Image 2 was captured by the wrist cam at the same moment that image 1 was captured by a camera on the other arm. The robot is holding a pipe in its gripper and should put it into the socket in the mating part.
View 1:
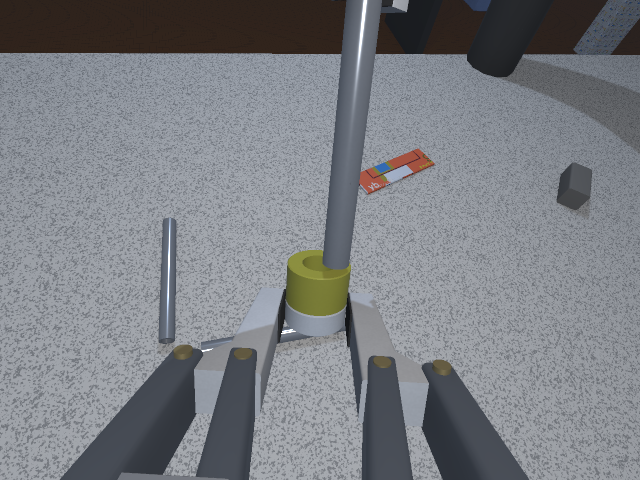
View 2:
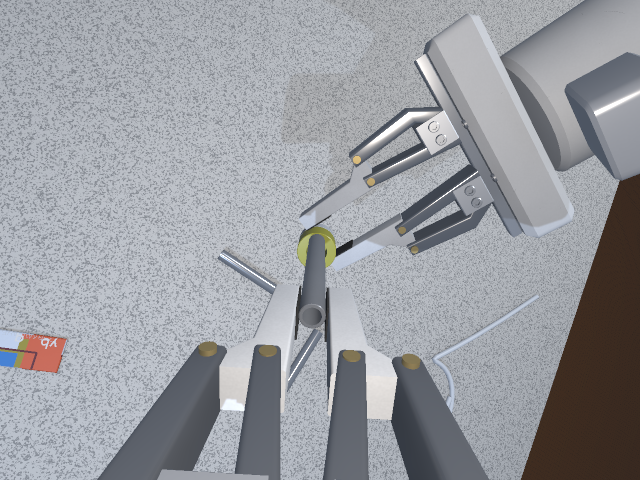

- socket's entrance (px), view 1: (319, 263)
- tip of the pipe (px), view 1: (335, 263)
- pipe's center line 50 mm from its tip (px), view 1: (351, 116)
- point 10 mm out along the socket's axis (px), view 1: (321, 238)
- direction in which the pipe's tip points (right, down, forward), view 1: [-0.08, 0.91, 0.40]
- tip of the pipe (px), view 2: (316, 241)
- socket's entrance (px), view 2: (316, 251)
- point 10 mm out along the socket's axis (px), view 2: (316, 257)
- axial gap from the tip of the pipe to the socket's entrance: 0.26 cm
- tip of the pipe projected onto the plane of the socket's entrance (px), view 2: (316, 240)
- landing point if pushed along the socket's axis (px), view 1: (335, 269)
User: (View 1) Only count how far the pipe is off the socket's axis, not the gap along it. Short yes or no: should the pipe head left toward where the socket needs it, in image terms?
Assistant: Yes
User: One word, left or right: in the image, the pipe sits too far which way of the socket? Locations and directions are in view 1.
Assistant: right
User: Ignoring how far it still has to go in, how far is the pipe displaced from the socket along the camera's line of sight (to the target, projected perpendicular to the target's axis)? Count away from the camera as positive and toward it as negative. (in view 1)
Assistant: -4.0 mm
